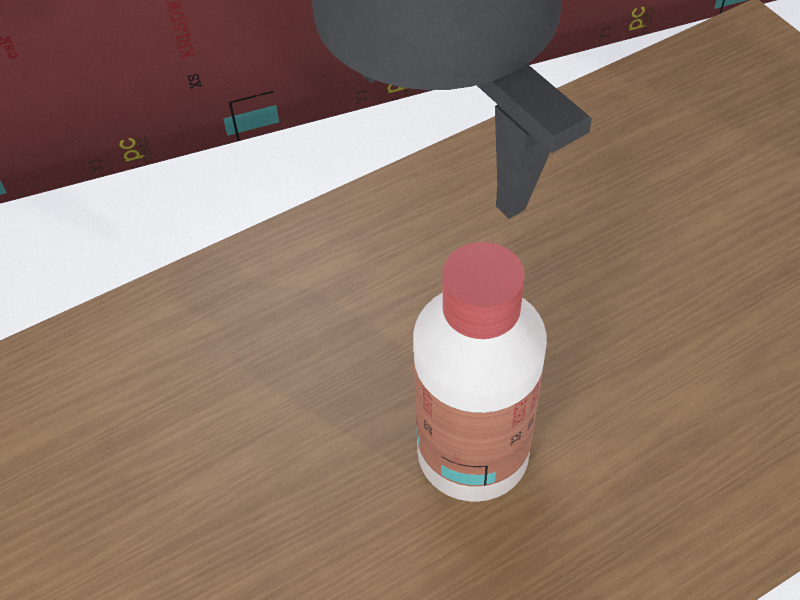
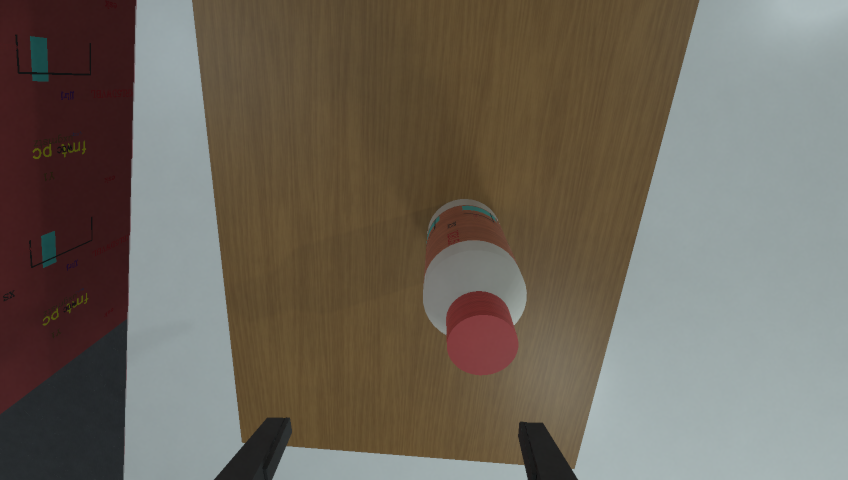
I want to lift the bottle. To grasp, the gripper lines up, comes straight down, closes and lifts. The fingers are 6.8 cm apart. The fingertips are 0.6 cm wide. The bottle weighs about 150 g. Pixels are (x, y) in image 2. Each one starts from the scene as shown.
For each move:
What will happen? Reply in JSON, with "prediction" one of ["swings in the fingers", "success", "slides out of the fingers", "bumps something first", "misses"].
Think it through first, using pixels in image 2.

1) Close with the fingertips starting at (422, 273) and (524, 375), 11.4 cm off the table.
Way in: clear.
The fingers overlap it by 1.6 cm from their tips.
Width at the pads: 2.7 cm
Once gripped, the pads press on it head-on.
Weight: about 150 g
Center of mass: (469, 267), 0.2 cm horizontally from the middle of where it's gripped
The pads can hold that.
Answer: {"prediction": "success"}

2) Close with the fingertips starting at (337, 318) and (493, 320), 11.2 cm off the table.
Way in: a finger hits the bottle at (499, 349).
Answer: {"prediction": "bumps something first"}

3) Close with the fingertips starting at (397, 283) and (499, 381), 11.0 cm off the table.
Way in: clear.
The fingers overlap it by 2.0 cm from their tips.
They meet a corner or a slope.
That's too steep for friction to hold.
Answer: {"prediction": "slides out of the fingers"}

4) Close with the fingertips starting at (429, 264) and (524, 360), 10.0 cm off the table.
Way in: clear.
The fingers overlap it by 2.9 cm from their tips.
Width at the pads: 3.7 cm
Once gripped, the pads press on it about 30° from head-on.
Weight: about 150 g
Center of mass: (469, 267), 0.1 cm horizontally from the middle of where it's gripped
The pads can hold that.
Answer: {"prediction": "success"}

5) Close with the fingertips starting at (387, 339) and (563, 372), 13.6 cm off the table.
Way in: clear.
Between the pads: nothing. They close 0.7 cm short of it.
Answer: {"prediction": "misses"}

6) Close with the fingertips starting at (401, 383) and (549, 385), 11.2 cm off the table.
Way in: clear.
Between the pads: nothing. They close 1.6 cm to the side of it.
Answer: {"prediction": "misses"}
